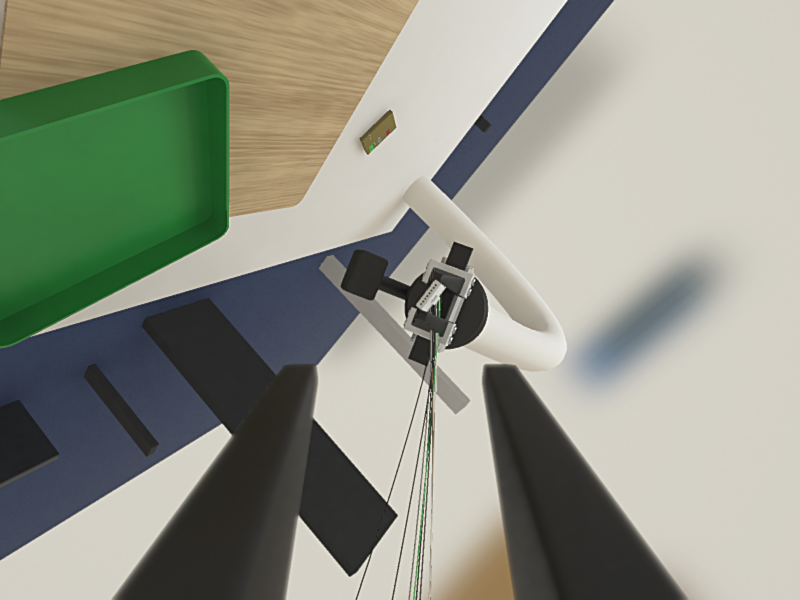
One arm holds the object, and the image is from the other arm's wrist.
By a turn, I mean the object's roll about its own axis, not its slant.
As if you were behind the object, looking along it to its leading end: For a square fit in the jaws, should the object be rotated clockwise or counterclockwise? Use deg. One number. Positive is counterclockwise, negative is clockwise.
-16

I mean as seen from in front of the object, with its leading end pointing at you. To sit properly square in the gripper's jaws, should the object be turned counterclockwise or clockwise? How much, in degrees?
16° counterclockwise

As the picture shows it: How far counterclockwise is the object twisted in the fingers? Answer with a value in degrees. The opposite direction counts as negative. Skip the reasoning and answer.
-16

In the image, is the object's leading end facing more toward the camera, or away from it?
toward

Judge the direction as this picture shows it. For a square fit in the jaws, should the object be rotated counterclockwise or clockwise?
counterclockwise
